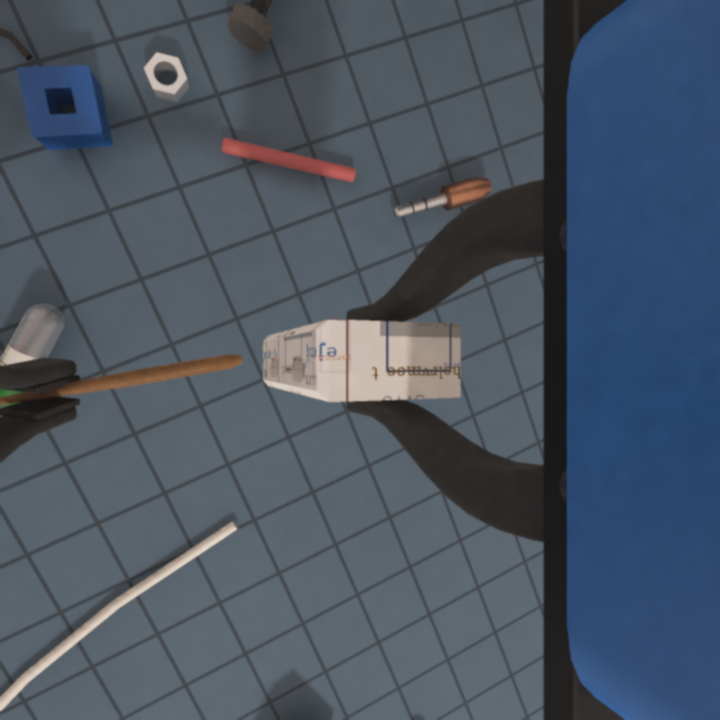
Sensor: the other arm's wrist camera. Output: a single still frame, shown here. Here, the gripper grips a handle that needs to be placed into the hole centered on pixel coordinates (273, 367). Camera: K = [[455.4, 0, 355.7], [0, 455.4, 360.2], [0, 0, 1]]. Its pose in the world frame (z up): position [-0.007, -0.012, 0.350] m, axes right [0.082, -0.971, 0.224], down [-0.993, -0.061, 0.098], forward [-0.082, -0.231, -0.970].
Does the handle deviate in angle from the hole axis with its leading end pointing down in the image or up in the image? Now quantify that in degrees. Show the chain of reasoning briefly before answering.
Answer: Leading end at x=241, y=359
50 mm back along its center line: x=82, y=386
If it were straight, that would be at x=77, y=359
The difference has a component of 27.9 px down in the image
At about 3.18 px/mm, that's 27.9 / 3.18 = 8.8 mm
Its back end leans asin(8.8 / 50) = 10° that way, so its leading end points up in the image
Answer: up, 10°

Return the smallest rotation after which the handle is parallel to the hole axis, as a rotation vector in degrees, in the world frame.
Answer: [3, 2, -10]

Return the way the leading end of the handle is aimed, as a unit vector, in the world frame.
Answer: [0.23, -0.97, -0.10]

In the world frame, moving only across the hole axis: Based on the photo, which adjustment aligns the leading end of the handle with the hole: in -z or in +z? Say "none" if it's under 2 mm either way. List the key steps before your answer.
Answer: Move down in the image ≈ 2.6 mm, along [-0.99, -0.06, 0.10]
Move away from the camera ≈ -17.0 mm, along [-0.11, 0.15, -0.98]
z: 2.6 × 0.1 + -17.0 × -0.98 = 16.9 mm
Answer: +z

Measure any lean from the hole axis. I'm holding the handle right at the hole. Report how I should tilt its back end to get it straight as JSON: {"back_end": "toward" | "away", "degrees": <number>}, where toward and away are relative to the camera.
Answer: {"back_end": "toward", "degrees": 4}

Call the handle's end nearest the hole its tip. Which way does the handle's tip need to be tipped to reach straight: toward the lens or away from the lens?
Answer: Away from the lens, by 4°.

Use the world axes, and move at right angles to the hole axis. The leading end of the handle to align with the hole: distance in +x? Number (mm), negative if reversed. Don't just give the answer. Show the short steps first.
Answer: Move down in the image ≈ 2.6 mm, along [-0.99, -0.06, 0.10]
Move away from the camera ≈ -17.0 mm, along [-0.11, 0.15, -0.98]
x: 2.6 × -0.99 + -17.0 × -0.11 = -0.7 mm
Answer: -0.7

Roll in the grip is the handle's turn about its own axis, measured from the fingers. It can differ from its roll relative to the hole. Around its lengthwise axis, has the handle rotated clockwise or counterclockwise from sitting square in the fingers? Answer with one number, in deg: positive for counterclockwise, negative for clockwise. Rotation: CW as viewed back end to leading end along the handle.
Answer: 13

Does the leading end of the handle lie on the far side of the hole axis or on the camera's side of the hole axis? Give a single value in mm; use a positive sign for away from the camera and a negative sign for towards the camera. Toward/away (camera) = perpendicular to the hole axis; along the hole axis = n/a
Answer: 17.0

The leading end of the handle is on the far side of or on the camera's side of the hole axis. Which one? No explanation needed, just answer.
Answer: far side

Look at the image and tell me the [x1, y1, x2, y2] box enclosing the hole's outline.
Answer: [269, 356, 278, 378]

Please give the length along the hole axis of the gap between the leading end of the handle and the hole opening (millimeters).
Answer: 7.9 mm

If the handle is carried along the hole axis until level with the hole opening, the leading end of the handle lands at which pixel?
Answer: x=264, y=359

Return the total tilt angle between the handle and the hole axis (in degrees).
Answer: 11°
